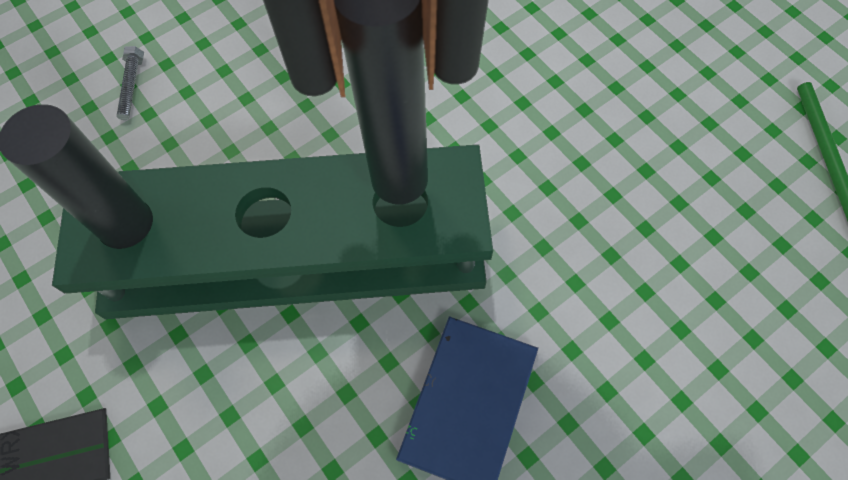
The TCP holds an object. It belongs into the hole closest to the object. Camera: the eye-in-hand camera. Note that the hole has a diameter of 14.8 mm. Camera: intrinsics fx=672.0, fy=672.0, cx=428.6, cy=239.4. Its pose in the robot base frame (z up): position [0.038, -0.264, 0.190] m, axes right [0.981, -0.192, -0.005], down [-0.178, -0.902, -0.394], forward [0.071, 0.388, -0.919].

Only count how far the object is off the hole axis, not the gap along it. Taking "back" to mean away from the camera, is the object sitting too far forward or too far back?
too far back
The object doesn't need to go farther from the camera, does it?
No, it doesn't.
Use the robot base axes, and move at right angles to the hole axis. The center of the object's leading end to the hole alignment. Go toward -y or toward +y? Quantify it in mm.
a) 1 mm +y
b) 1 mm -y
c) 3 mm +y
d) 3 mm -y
b
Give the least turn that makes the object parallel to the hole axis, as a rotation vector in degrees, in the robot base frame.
[-1, 1, 0]
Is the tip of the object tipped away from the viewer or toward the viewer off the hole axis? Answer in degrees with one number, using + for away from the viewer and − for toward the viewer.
+2
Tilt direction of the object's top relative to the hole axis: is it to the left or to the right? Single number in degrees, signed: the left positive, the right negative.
+1
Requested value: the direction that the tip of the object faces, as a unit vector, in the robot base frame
[0.01, 0.03, -1.00]
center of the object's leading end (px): [399, 178]
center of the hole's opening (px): [400, 201]
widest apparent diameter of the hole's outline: 56 px
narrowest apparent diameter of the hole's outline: 49 px
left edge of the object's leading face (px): [371, 181]
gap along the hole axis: 10 mm
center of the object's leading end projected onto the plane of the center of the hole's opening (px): [401, 196]
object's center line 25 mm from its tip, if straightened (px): [394, 123]
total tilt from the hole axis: 2 deg
